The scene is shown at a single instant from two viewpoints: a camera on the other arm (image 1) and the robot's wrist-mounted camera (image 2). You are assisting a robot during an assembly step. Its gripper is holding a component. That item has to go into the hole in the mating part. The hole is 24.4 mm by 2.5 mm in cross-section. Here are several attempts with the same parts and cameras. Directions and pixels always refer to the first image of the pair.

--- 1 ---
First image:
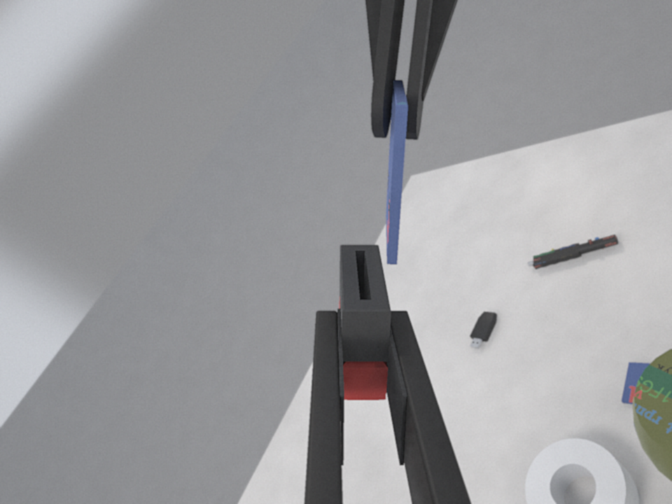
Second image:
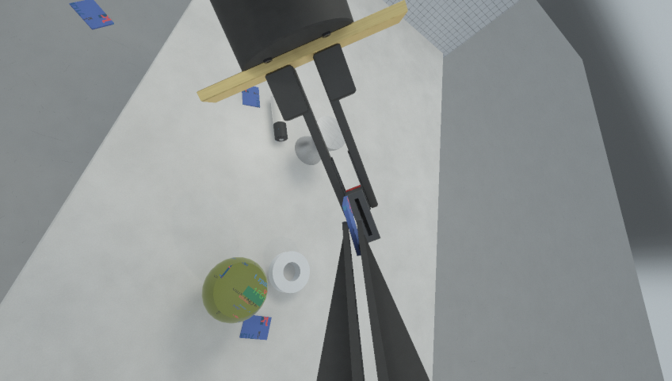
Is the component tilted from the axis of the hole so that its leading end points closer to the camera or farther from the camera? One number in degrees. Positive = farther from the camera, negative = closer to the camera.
+1
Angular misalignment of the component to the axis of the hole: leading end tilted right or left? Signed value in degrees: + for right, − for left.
0
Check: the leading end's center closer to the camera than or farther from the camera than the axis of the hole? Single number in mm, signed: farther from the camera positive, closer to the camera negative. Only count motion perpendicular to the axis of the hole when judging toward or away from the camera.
-5.0
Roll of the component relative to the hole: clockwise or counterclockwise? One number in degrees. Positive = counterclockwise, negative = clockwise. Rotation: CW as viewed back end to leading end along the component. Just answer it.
-5
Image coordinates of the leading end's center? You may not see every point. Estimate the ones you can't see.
x=390, y=238

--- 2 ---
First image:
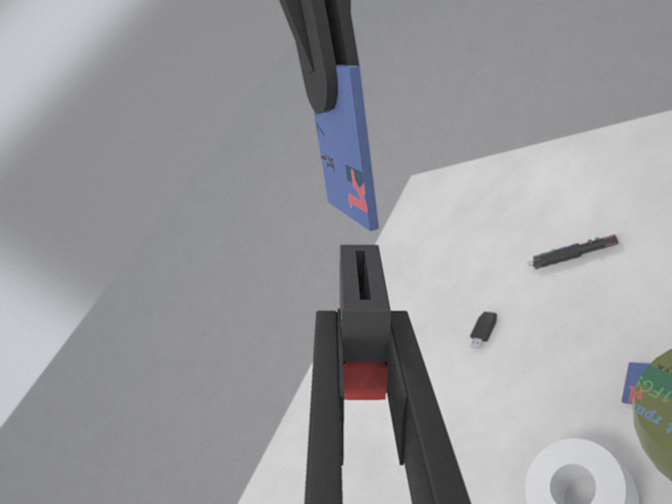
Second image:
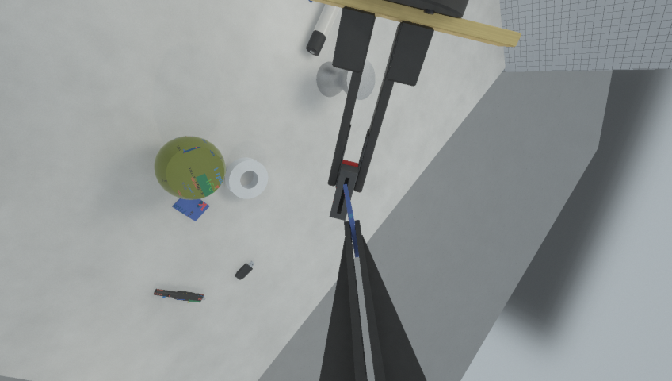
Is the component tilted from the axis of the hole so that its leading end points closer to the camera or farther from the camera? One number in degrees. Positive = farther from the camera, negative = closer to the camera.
-3
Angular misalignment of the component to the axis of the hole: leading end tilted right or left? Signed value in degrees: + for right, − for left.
+9
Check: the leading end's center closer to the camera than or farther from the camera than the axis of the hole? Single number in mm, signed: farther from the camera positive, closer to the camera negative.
-2.8
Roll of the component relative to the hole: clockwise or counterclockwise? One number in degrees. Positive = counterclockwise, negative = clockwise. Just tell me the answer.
+21
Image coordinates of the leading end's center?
x=351, y=215

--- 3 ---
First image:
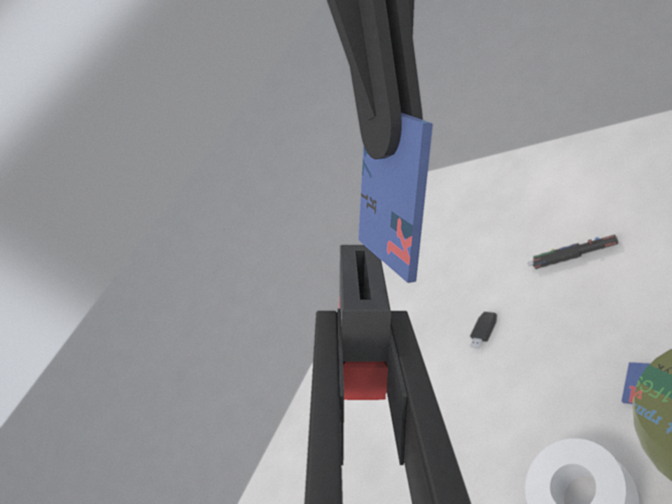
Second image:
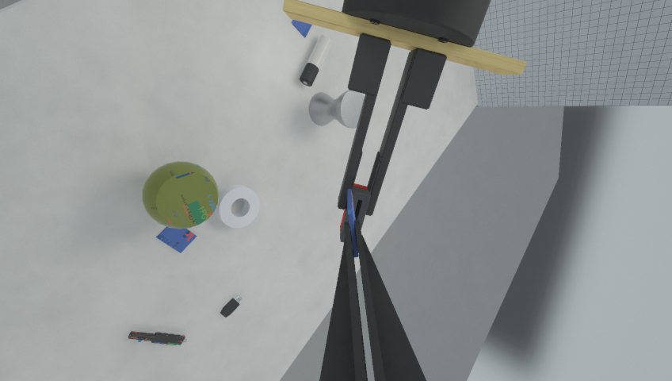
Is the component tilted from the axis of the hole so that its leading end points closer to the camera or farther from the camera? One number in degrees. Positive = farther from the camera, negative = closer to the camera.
-3
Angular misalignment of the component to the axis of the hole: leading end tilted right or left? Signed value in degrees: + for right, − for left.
-1
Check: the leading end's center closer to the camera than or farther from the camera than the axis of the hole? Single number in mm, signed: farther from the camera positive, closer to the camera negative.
-7.5
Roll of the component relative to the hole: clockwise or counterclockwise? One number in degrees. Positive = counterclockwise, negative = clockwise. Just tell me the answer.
+22
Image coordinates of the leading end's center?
x=384, y=259

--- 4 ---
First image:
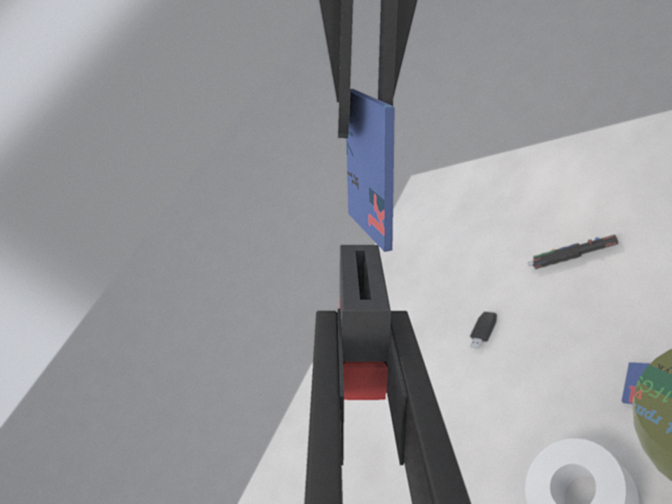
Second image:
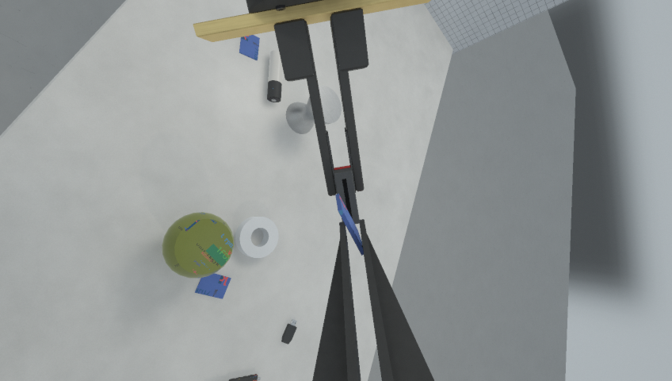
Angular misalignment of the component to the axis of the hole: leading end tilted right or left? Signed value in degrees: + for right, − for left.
+2
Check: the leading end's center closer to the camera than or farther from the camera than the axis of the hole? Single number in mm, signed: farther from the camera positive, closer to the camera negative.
+5.5
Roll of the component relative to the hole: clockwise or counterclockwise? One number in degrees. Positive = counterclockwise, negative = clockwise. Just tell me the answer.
+18
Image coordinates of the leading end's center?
x=368, y=231

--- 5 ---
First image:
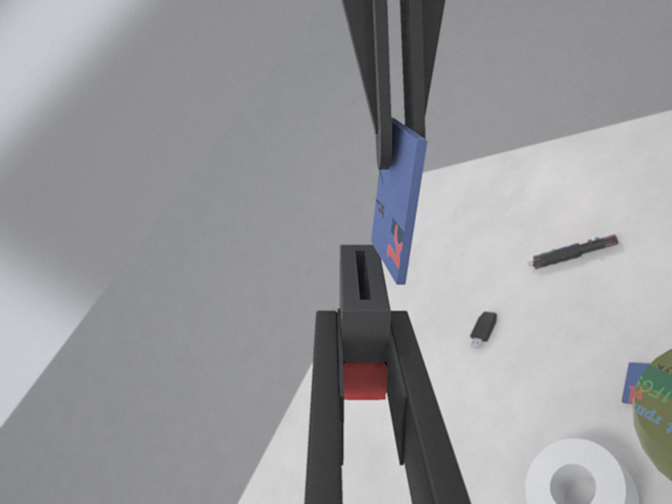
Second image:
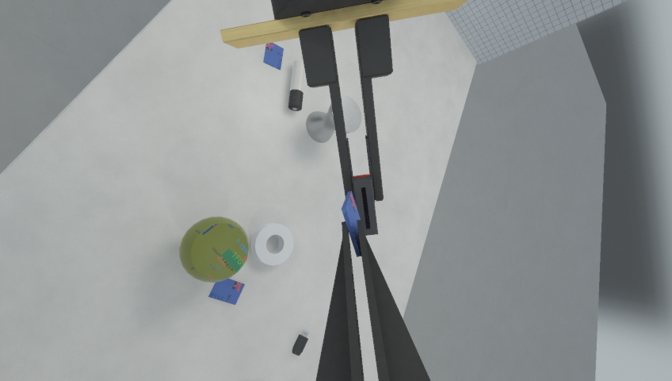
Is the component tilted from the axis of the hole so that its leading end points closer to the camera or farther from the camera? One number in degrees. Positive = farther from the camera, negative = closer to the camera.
-3
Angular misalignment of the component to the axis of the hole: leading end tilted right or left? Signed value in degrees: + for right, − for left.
-4
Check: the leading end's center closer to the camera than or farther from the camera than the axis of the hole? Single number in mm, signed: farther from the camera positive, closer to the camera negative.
+0.8
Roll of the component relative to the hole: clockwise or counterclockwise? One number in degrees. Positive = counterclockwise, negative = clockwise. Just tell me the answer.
+9
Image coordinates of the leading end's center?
x=386, y=261
